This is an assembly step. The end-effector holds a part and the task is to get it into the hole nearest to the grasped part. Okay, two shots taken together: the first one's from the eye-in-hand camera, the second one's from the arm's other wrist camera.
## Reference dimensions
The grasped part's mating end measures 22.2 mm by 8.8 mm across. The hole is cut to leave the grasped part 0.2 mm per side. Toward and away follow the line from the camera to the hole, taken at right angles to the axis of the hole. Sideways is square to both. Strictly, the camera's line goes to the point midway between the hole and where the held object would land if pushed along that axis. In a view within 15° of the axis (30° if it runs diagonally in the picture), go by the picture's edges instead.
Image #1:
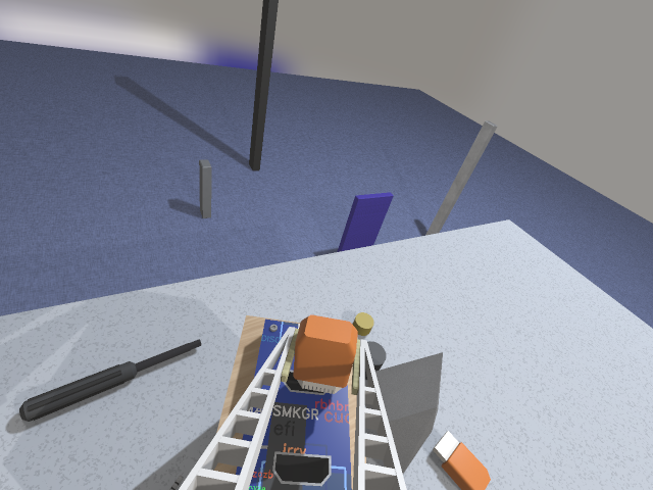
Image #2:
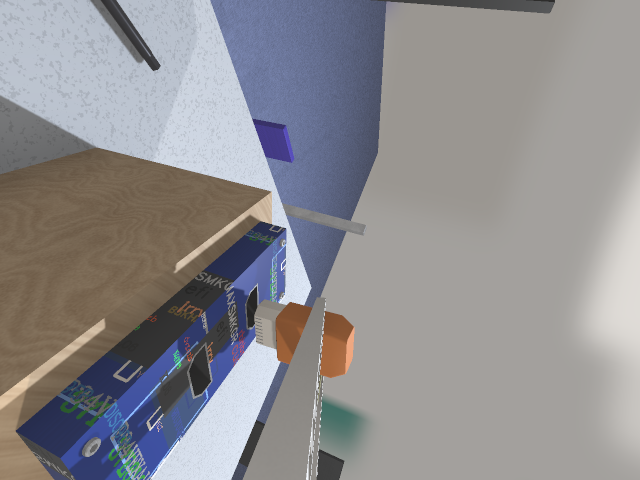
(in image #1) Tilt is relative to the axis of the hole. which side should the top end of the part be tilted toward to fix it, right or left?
right

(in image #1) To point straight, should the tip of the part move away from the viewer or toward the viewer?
toward

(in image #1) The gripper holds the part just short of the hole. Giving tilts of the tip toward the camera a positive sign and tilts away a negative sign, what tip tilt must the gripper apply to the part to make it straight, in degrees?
+3.2°

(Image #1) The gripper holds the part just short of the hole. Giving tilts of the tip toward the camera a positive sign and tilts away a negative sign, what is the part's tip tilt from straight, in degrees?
-3.2°

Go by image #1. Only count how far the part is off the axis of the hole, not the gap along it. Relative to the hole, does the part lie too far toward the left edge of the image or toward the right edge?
It lies too far toward the right edge.

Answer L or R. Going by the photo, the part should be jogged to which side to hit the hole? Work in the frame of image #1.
L

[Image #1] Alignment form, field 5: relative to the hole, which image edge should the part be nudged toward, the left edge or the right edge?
Left edge

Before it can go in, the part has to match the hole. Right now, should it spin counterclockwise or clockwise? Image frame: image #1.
counterclockwise

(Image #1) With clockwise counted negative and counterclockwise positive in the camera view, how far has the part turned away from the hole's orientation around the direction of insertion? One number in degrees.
-7.7°
